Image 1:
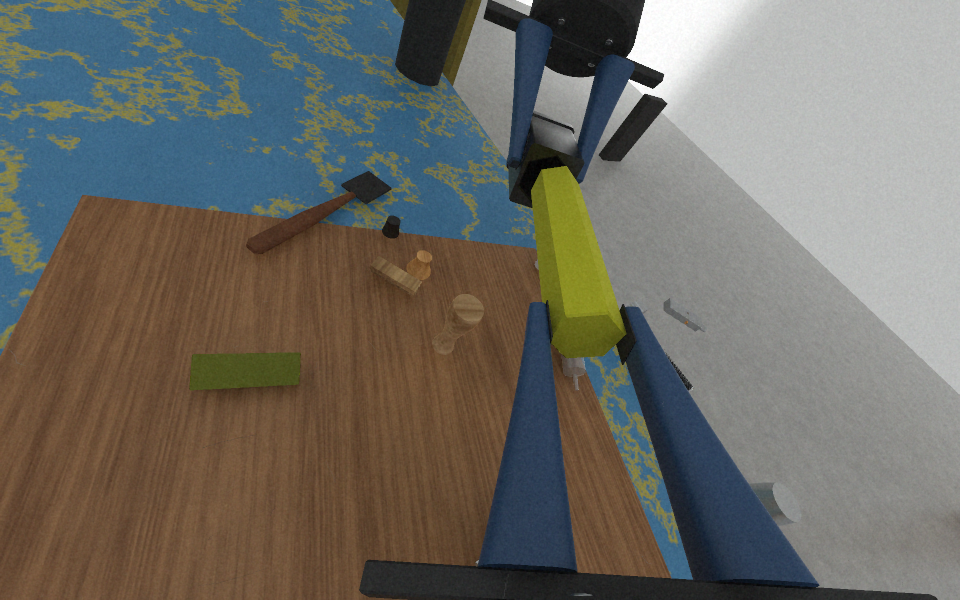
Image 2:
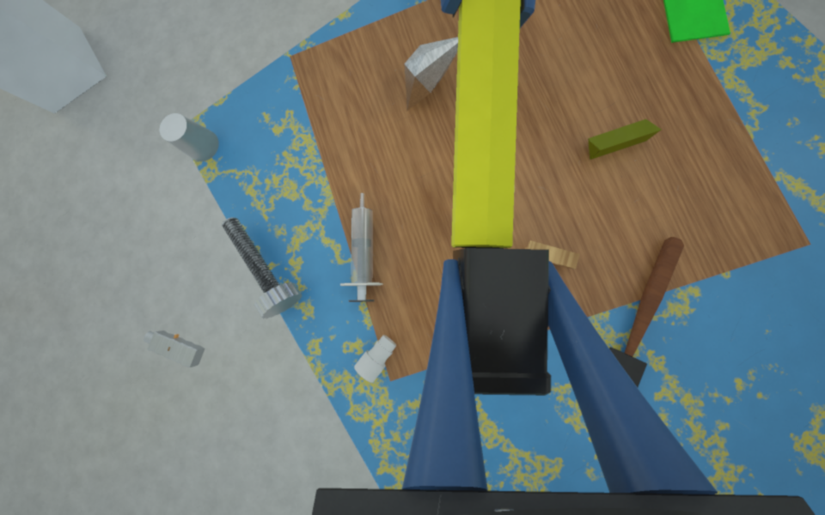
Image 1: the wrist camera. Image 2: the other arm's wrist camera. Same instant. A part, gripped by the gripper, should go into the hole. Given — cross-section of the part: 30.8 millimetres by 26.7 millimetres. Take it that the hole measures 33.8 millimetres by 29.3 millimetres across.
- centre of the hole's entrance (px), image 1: [545, 181]
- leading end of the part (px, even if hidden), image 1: [554, 187]
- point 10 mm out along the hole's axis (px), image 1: [546, 188]
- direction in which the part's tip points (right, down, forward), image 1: [0.06, -0.70, 0.72]
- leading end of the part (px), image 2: [480, 247]
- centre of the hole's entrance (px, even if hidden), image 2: [494, 250]
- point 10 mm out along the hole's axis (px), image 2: [495, 229]
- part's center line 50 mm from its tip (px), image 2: [483, 146]
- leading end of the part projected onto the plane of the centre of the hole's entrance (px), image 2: [480, 250]
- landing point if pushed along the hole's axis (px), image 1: [554, 186]
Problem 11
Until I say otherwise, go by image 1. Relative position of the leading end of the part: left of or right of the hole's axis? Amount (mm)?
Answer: right, 5 mm
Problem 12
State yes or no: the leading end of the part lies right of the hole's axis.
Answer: yes
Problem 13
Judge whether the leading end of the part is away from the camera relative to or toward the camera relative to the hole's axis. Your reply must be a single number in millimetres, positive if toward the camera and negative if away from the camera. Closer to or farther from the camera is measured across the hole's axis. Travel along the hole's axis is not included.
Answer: -5
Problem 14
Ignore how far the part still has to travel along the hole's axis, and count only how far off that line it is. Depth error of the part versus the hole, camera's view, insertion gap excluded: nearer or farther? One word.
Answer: farther
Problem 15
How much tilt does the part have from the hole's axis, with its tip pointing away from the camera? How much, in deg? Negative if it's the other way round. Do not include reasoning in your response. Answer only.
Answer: 1
